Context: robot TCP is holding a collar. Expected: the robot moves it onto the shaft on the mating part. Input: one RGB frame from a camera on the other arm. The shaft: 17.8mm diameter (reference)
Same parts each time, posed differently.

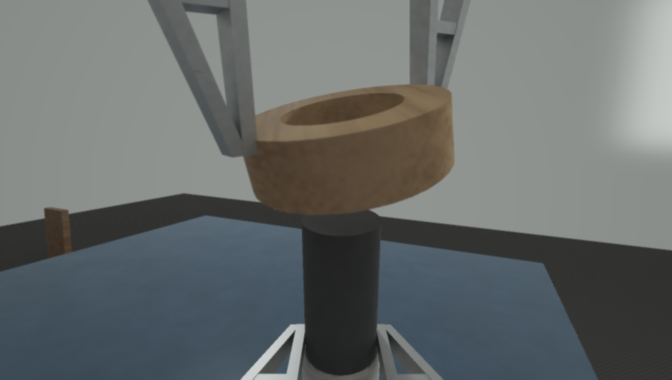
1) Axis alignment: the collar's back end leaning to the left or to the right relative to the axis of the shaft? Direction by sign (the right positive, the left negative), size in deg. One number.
-10

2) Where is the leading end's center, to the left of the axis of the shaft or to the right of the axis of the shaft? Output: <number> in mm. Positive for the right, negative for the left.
1.9

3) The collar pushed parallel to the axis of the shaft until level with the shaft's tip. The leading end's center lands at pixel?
(350, 237)

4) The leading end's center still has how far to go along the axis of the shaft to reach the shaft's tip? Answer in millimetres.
14.2 mm

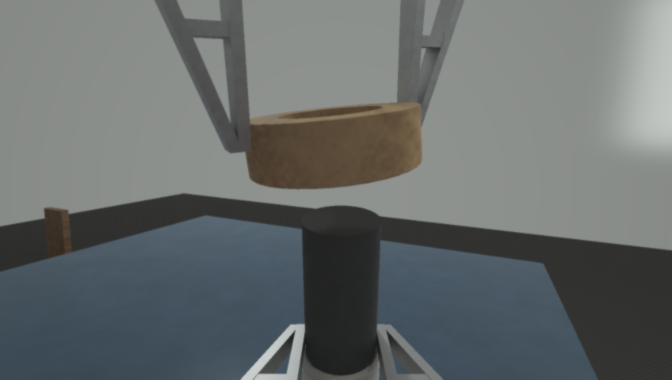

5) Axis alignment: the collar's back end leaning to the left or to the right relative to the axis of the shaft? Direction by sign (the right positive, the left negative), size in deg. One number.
-6

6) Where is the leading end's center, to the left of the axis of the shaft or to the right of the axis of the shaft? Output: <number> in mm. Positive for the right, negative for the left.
-1.3

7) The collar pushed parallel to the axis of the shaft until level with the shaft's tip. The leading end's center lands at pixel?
(335, 216)

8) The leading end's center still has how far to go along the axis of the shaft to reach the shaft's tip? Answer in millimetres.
12.0 mm

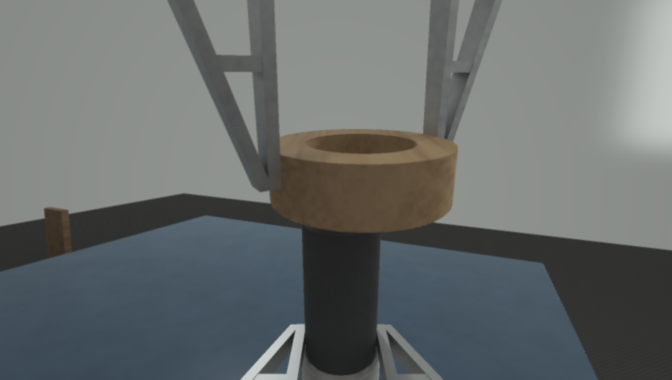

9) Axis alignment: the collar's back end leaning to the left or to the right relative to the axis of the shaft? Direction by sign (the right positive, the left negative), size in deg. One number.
0

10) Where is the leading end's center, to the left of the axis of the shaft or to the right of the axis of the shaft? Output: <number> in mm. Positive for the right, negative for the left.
3.9

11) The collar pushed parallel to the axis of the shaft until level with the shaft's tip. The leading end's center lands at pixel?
(359, 225)

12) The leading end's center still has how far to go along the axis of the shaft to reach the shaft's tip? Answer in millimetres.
6.6 mm

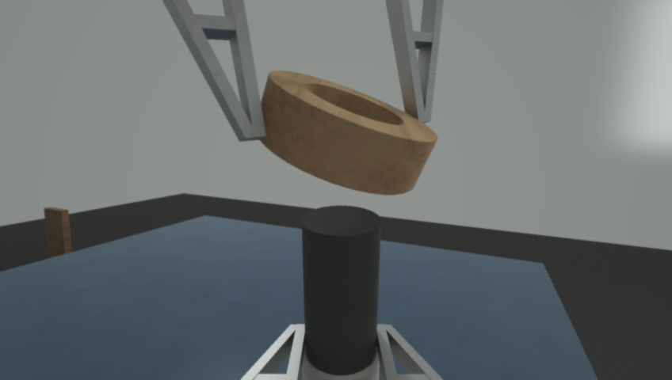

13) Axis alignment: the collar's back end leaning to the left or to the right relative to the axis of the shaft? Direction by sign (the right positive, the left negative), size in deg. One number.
20

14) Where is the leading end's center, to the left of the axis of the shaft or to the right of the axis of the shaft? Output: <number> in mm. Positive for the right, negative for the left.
-1.1

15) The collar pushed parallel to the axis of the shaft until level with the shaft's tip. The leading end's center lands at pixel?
(336, 213)

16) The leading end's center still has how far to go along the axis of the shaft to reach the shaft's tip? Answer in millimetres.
14.5 mm

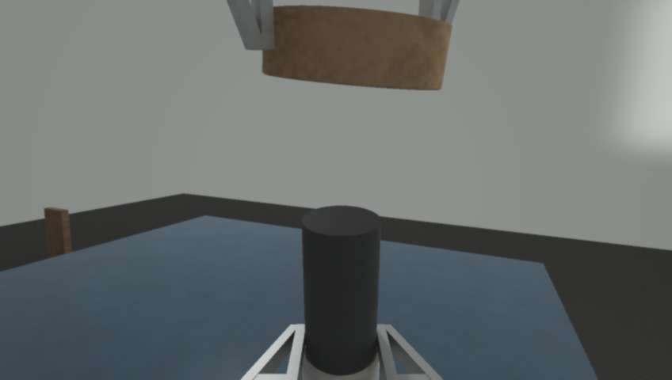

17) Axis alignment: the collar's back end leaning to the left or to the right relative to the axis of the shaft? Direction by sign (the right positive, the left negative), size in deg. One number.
5

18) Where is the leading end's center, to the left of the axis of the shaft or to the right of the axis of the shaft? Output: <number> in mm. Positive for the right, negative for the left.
2.0

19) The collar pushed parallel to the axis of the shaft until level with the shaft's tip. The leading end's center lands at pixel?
(349, 212)

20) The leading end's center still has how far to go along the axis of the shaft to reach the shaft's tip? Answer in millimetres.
29.6 mm

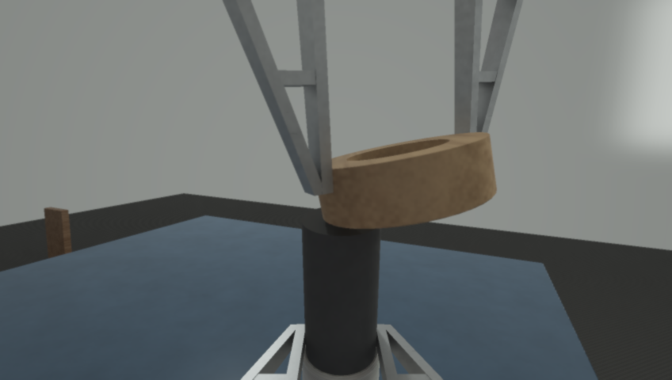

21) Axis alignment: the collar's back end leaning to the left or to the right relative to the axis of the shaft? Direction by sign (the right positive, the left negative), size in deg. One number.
-12

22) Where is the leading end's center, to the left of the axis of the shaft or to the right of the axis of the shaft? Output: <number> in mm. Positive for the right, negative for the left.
14.0

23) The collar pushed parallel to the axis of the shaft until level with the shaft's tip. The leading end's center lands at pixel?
(404, 220)

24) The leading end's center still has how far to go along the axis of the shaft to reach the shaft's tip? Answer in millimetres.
4.5 mm

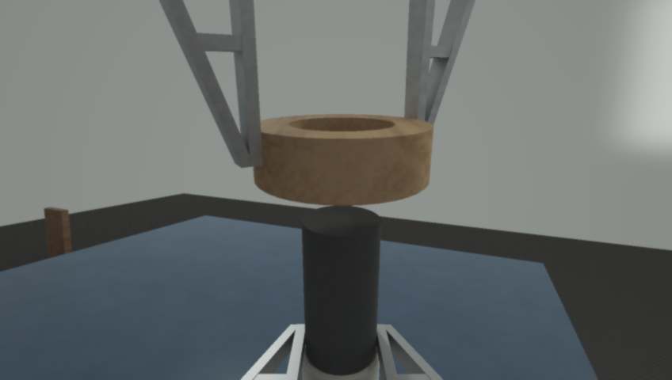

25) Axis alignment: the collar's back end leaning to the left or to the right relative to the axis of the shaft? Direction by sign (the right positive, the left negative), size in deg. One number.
0

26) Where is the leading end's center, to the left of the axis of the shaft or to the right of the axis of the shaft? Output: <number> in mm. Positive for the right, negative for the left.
0.0

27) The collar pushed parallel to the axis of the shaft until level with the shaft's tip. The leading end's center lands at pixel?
(341, 219)

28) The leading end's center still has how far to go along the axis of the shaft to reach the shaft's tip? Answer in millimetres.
9.8 mm

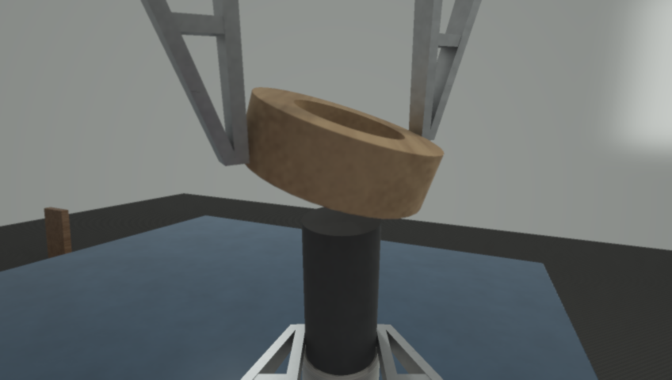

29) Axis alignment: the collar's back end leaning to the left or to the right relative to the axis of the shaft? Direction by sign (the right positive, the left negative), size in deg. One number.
18

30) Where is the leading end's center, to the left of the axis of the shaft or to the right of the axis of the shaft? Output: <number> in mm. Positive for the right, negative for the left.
-2.0

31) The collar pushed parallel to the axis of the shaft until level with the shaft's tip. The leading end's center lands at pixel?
(331, 229)

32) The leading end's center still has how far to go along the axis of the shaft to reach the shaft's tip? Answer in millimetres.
12.1 mm
